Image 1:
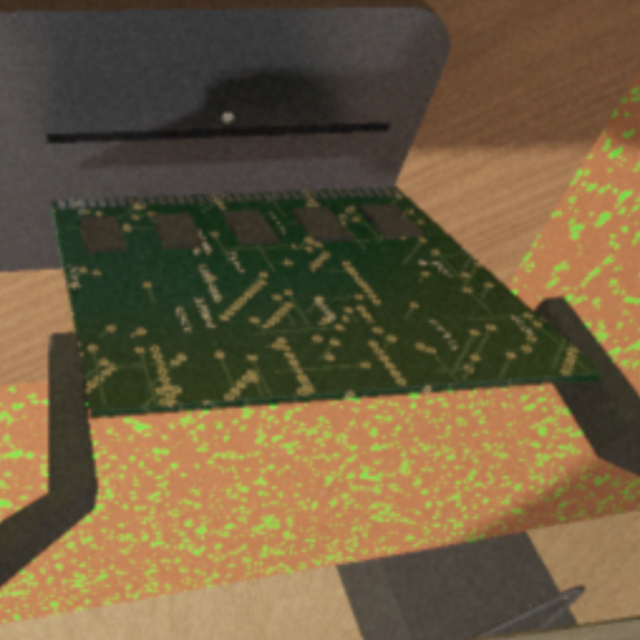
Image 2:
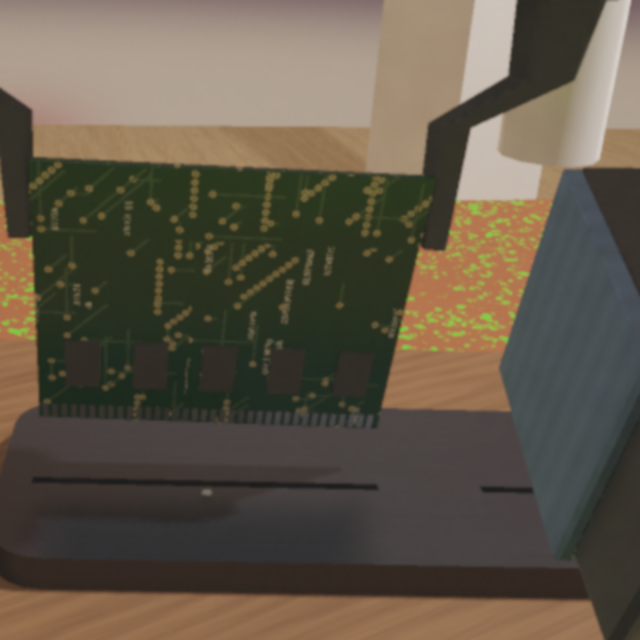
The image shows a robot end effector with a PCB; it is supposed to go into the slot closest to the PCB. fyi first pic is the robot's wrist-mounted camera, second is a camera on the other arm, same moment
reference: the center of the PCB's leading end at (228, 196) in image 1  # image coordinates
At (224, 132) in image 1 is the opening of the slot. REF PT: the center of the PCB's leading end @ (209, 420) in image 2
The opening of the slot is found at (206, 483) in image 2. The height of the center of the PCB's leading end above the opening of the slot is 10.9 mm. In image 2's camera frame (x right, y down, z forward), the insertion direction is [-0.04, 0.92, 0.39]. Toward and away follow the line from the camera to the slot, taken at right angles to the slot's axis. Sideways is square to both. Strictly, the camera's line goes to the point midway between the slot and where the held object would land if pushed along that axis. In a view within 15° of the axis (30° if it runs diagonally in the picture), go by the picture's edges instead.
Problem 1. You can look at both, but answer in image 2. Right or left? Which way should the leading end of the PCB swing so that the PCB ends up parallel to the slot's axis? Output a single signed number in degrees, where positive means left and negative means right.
-2

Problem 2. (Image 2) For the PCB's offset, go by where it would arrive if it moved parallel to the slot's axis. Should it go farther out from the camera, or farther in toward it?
Farther in toward the camera, 8 mm.

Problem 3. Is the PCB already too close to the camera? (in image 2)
No

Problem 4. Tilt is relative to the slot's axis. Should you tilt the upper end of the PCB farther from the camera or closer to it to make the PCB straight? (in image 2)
farther

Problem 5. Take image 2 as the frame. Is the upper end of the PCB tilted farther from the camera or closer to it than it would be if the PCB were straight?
closer

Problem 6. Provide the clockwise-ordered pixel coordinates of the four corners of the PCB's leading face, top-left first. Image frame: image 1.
(58, 199), (390, 186), (388, 193), (58, 206)

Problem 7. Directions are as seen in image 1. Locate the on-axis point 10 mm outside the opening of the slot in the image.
(237, 162)

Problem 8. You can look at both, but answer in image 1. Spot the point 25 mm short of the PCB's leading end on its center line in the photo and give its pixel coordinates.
(269, 258)

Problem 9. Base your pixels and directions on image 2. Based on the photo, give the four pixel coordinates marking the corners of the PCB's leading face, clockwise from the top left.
(47, 412), (368, 424), (369, 429), (46, 417)

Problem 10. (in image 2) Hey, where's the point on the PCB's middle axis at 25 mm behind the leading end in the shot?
(218, 328)

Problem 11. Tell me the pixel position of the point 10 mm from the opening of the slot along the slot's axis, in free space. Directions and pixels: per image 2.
(208, 442)

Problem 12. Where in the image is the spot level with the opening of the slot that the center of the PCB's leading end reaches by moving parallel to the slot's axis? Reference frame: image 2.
(206, 464)

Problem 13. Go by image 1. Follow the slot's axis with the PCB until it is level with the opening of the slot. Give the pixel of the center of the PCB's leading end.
(215, 163)

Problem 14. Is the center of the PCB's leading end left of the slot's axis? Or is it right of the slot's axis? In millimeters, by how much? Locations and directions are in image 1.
4 mm left

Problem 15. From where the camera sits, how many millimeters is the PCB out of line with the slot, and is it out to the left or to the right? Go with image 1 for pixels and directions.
4 mm, to the left

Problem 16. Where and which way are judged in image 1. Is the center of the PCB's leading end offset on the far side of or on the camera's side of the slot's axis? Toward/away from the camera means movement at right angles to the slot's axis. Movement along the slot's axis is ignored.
Far side

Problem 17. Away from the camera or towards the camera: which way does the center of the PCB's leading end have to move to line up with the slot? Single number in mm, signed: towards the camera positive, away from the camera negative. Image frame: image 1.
7
